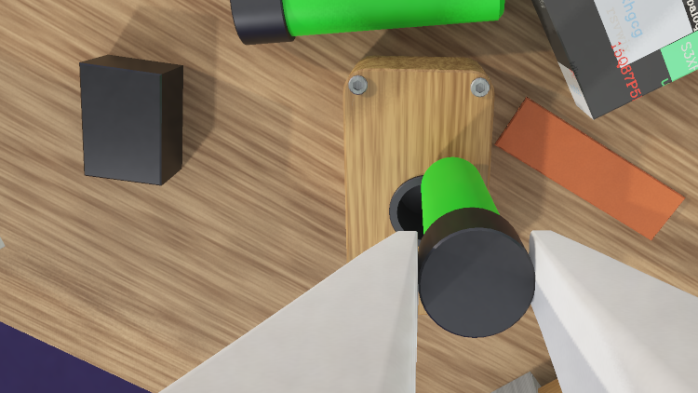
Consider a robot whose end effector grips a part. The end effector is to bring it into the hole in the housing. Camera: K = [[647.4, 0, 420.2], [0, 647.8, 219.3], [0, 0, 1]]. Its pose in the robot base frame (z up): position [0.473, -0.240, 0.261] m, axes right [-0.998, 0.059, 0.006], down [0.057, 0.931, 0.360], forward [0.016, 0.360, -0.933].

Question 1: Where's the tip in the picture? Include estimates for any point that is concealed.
(451, 186)

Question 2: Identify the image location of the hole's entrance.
(427, 212)

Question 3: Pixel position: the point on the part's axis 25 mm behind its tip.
(456, 203)

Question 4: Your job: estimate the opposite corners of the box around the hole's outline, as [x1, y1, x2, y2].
[397, 184, 457, 240]

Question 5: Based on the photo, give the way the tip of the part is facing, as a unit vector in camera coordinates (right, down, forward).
[-0.01, -0.27, 0.96]

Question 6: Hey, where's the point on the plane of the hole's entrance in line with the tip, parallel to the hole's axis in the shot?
(451, 183)

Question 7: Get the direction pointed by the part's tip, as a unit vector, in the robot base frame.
[0.01, 0.09, -1.00]

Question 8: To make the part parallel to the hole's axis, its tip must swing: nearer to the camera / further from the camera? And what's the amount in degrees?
Nearer, 5.1°

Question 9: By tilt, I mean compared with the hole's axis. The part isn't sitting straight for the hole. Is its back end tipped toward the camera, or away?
Toward

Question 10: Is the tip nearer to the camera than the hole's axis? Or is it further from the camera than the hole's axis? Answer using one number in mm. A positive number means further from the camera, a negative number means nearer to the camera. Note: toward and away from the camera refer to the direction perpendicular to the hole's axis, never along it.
-10.2

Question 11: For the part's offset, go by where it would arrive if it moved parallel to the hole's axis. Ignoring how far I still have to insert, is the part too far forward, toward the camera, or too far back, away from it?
It's too far forward.

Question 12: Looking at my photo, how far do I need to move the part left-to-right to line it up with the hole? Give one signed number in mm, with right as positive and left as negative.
-9.8 mm

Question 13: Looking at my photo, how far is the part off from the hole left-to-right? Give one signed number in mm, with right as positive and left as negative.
+9.8 mm

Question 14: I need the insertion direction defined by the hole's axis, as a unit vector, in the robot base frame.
[0.00, 0.00, -1.00]

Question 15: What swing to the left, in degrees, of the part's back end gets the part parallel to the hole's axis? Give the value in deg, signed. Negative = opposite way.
0.9

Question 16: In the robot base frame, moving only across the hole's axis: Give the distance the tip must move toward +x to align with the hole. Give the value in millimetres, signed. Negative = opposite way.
9.3
